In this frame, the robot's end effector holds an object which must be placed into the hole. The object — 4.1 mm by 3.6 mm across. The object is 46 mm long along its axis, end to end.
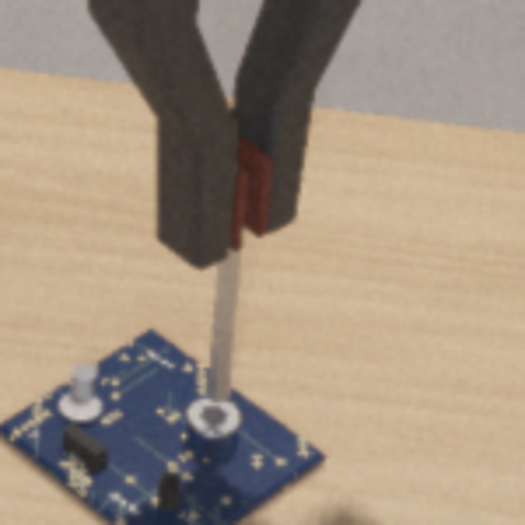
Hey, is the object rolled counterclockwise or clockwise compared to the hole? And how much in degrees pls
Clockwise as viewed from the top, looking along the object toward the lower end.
Unclear from this view: somewhere between 44° clockwise and 5° counterclockwise. I'd look again from closer, or from another side.

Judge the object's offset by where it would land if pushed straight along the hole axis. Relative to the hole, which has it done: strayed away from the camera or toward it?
toward

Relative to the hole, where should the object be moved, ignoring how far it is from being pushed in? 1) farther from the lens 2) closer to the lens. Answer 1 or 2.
1

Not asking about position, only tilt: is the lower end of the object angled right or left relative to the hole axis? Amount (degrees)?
0°

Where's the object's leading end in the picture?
(218, 397)

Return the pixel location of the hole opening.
(213, 415)

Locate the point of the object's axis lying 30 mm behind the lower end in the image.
(228, 265)

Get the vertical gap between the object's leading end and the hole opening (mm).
6 mm

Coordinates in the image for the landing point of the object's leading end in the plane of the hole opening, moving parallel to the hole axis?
(216, 424)

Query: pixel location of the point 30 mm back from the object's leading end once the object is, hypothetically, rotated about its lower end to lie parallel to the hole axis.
(229, 264)
